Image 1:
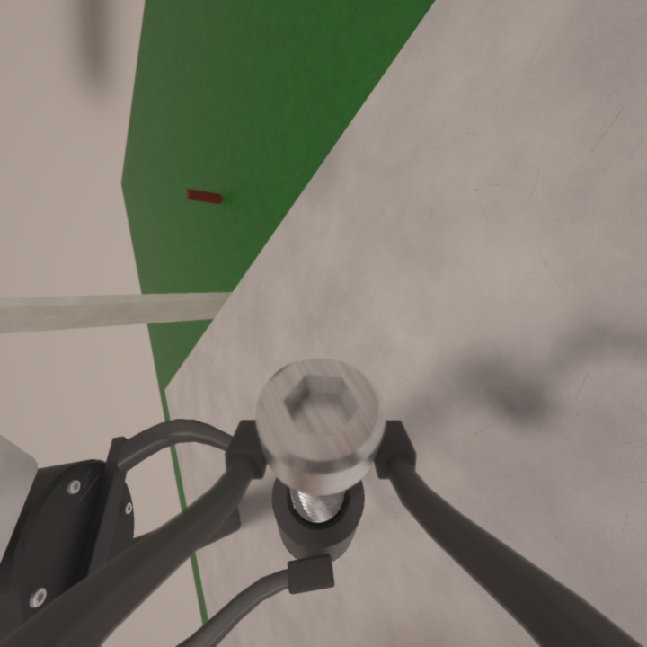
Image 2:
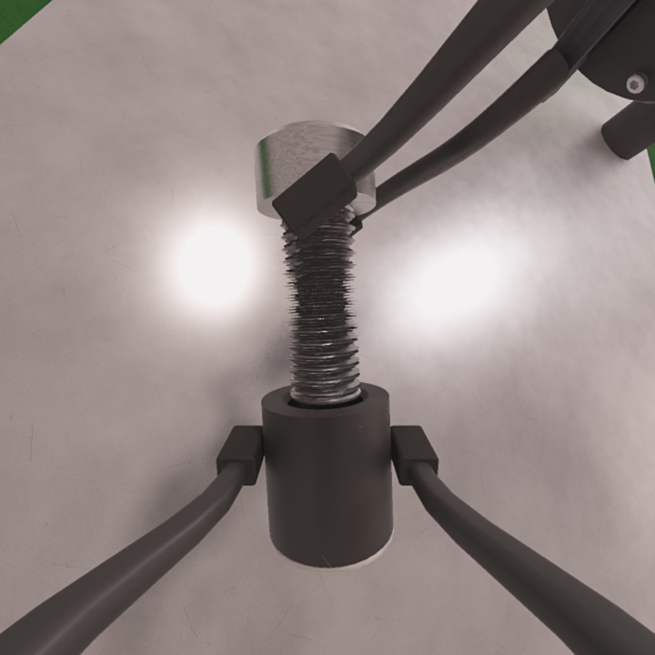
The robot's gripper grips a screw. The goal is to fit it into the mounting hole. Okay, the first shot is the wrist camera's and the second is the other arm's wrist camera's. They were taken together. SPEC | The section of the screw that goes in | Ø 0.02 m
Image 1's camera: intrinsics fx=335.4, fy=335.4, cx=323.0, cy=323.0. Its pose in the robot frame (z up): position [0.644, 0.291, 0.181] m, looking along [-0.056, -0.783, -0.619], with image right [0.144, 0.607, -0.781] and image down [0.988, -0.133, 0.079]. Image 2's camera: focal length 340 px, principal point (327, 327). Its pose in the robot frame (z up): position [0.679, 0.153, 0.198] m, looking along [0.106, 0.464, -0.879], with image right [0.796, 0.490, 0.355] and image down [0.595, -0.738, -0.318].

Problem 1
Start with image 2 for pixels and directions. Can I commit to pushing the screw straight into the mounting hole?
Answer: Yes. It's lined up and straight, so guide it straight in.
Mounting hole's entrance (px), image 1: (318, 493)
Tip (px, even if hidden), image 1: (317, 494)
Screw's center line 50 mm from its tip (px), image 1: (319, 433)
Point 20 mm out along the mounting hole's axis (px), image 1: (319, 474)
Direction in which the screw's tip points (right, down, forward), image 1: [-0.03, 0.69, 0.72]
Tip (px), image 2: (325, 395)
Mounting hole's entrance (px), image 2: (325, 395)
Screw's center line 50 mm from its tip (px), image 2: (316, 209)
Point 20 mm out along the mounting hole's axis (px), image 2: (321, 323)
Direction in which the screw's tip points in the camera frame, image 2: [0.05, 1.00, 0.08]
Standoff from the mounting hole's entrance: 0.0002 m
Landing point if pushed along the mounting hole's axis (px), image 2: (325, 395)
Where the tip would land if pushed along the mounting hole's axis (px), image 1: (317, 494)
